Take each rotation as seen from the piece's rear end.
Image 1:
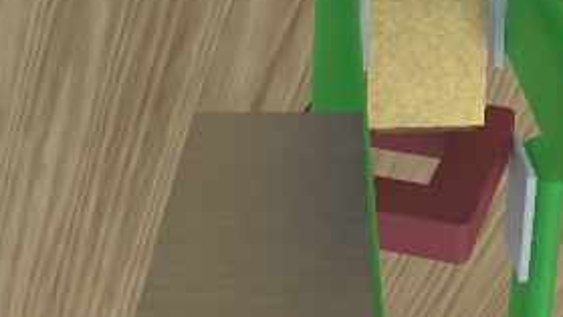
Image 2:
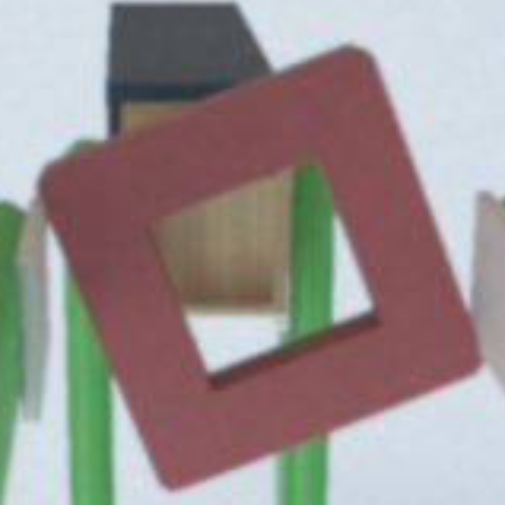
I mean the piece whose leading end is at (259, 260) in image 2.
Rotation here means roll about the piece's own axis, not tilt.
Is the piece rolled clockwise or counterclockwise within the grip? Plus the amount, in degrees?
Counterclockwise, 21°

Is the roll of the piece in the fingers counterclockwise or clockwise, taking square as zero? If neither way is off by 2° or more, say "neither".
Counterclockwise

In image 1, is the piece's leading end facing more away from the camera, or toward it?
Toward
